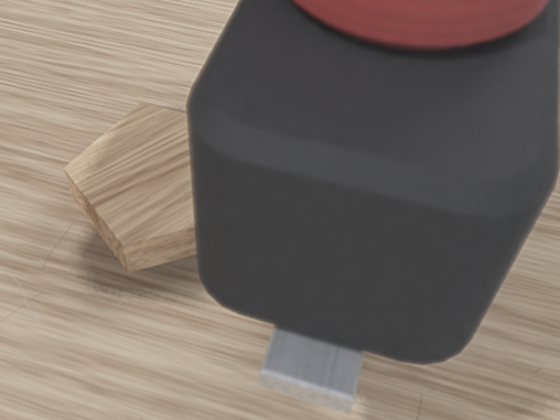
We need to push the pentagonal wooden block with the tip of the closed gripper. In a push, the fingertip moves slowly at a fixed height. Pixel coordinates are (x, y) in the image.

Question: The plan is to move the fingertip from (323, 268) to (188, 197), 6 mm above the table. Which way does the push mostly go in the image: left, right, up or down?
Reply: left

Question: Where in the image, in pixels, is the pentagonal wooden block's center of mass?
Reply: (164, 182)

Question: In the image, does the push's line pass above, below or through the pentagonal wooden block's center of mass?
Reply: Through it

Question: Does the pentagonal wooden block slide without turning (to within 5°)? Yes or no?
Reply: Yes
